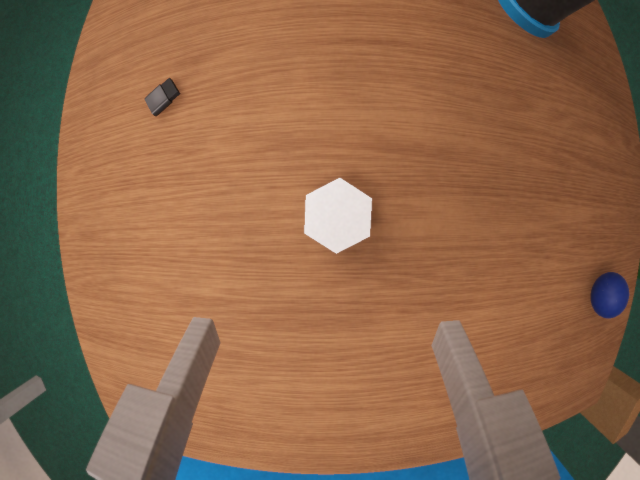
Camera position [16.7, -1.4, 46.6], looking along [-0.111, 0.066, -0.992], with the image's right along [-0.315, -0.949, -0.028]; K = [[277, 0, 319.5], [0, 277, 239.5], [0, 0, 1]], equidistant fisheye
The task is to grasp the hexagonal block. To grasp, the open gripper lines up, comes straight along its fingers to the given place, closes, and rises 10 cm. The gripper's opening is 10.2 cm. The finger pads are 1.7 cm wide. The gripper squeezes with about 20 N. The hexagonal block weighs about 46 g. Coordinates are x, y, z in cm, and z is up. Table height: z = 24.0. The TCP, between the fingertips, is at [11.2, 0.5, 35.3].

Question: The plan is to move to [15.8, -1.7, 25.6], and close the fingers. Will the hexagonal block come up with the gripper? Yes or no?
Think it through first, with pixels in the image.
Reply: Open fingertips: [268, 214] and [400, 215]
Their height above the table: 1.6 cm
Way in: clear.
The fingers overlap it by 1.4 cm from their tips.
Width at the pads: 4.8 cm
Once gripped, the pads press on it head-on.
Weight: about 46 g
Center of mass: [337, 215]
The pads can hold that.
Answer: Yes

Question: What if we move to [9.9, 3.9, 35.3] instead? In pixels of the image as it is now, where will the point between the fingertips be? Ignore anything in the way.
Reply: [267, 375]

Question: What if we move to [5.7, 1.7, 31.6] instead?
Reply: [334, 385]

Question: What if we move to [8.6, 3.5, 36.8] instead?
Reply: [280, 411]

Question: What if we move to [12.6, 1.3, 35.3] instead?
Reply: [298, 314]

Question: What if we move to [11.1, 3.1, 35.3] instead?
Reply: [274, 352]

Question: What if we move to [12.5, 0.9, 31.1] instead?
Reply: [314, 286]

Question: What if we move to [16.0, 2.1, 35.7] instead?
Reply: [252, 249]
